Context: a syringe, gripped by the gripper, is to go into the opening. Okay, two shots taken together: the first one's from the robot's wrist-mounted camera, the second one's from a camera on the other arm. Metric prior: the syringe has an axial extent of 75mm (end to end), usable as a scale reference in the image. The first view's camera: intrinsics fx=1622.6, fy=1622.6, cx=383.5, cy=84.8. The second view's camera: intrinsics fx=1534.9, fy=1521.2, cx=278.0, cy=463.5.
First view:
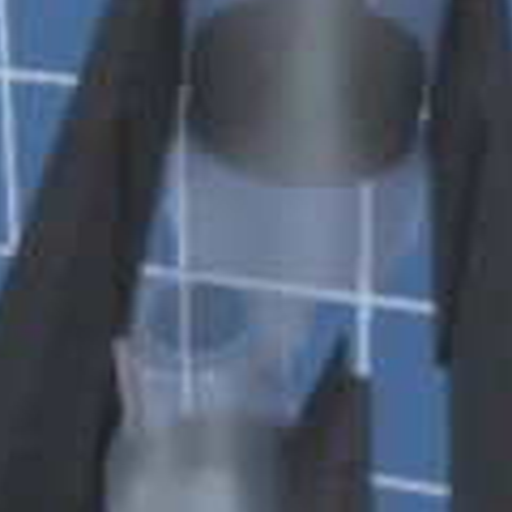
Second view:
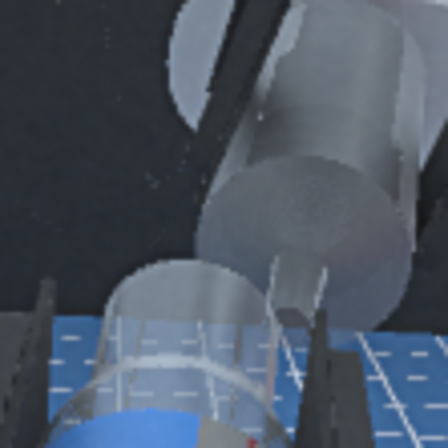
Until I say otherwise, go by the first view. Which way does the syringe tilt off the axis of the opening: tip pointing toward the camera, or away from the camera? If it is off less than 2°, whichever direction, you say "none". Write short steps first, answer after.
If it were straight, the syringe would be seen about 44° from end-on
It's seen about 49° from end-on
Its back end leans 49 - 44 = 5° away from the camera, so its tip points toward the camera
So: Toward

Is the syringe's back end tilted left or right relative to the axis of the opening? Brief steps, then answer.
Tip at (282, 341)
30 mm back along its center line: (311, 34)
If it were straight, that would be at (268, 49)
The difference has a component of 45.3 px right
At about 13.62 px/mm, that's 45.3 / 13.62 = 3.3 mm
Its back end leans asin(3.3 / 30) = 6° that way, so its tip points left
So: Right

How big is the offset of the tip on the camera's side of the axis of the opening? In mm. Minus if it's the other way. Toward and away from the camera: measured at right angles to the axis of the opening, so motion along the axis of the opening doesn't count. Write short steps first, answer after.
The first view: tip at (282, 341), opening at (199, 315)
The second view: tip at (287, 327), opening at (191, 330)
Let g be the gap along the axis, d the offset away from the first view's camera, and s the offset to the right in the first view
s ≈ 6.9 mm
In the first view it looks -2.8 mm out along the axis: 0.71 g + 0.7 d - 0.02 s = -2.8
In the second view it looks 1.4 mm out along the axis: 0.59 g - 0.75 d - 0.29 s = 1.4
Solving: g = 0.4 mm, d = -4.2 mm
So: 4.2

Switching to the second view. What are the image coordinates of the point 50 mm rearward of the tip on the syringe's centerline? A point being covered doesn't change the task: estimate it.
(333, 108)

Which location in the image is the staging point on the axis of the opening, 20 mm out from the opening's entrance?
(210, 205)

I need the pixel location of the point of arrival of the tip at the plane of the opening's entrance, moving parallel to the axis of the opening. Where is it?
(287, 330)

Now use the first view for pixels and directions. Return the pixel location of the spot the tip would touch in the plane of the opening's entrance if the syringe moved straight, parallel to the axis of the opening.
(282, 344)

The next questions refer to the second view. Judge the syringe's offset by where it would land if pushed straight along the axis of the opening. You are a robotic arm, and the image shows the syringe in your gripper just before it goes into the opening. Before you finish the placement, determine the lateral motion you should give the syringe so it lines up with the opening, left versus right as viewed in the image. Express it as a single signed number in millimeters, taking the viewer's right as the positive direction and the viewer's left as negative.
-8.0 mm

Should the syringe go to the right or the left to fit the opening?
It should go to the left.

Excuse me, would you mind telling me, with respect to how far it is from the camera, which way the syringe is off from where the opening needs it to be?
Too near the camera
